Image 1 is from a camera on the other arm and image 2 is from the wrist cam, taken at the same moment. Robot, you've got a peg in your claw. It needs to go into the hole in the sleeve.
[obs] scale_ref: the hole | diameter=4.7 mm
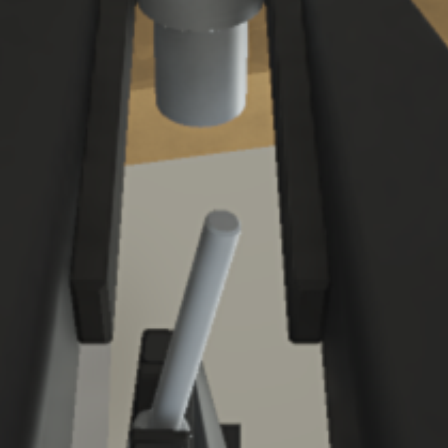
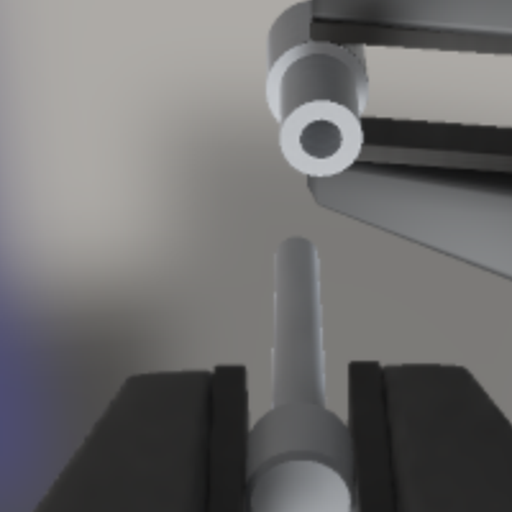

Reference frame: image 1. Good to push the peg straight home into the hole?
No. Tilt the peg's back end 11 degrees right, pivoting on its tip. Move the peg 3 mm left and 3 mm closer to the camera. Then slide it straight in.
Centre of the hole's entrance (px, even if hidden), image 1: (200, 98)
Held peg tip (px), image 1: (223, 220)
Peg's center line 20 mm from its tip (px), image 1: (189, 337)
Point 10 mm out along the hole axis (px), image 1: (200, 175)
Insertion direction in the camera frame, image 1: [0.00, -0.84, -0.55]
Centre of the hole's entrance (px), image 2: (321, 139)
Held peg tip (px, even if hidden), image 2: (296, 255)
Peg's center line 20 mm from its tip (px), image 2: (298, 339)
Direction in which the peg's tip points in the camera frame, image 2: [-0.02, -0.50, 0.87]
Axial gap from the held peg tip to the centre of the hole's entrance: 19 mm
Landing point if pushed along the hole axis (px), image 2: (293, 160)
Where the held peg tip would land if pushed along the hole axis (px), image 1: (226, 80)
